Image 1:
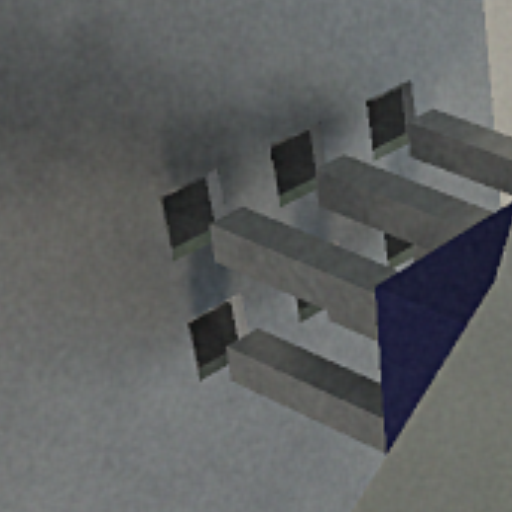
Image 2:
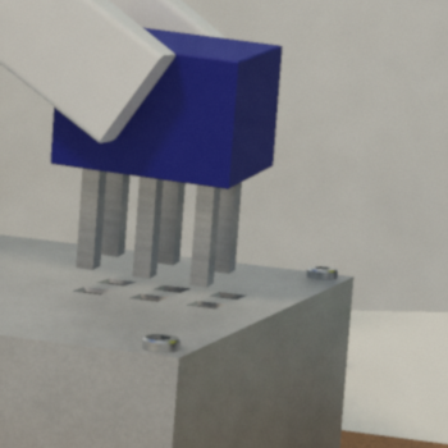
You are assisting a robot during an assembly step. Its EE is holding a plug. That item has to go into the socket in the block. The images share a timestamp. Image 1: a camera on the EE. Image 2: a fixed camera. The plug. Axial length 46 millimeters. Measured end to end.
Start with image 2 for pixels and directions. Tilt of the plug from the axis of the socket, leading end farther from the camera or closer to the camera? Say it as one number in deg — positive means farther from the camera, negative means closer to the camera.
5
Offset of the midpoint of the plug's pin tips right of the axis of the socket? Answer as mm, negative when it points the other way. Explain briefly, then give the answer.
Leading end at [156, 268], socket at [160, 293]
Gap along the axis ≈ 4.7 mm
Pushed straight in, it lands at [154, 292]
Its miss has a component of 5.9 px left
Scale that way ≈ 5.07 px/mm
Offset = 5.9 / 5.07 = 1.2 mm
Answer: -1.2
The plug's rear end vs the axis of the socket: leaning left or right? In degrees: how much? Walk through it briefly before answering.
Leading end at [156, 268]
30 mm back along its center line: [166, 122]
If it were straight, that would be at [167, 120]
The difference has a component of 0.7 px left
At about 5.1 px/mm, that's 0.7 / 5.1 = 0.1 mm
Its rear end leans asin(0.1 / 30) = 0° that way
Answer: 0°
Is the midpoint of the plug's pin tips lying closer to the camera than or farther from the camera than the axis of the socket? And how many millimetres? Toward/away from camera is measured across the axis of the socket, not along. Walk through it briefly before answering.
Image 2: leading end at [156, 268], socket at [160, 293]
Image 1: leading end at [336, 239], socket at [309, 224]
Let g be the gap along the axis, d the offset away from image 2's camera, and s the offset to the right in image 2
s ≈ -1.2 mm
In image 2 it looks 4.8 mm out along the axis: 0.98 g + 0.18 d = 4.8
In image 1 it looks 2.6 mm out along the axis: 0.74 g - 0.58 d + 0.36 s = 2.6
Solving: g = 4.7 mm, d = 0.8 mm
Answer: 0.8 mm farther
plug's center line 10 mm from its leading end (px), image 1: [424, 275]
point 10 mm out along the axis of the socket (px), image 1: [391, 252]
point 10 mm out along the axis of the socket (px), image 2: [164, 244]
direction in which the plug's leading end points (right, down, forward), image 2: [-0.10, 0.98, 0.14]
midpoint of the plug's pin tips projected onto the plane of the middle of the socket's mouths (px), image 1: [297, 226]
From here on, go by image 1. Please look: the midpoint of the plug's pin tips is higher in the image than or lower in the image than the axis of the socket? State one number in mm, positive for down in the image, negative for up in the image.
0.5
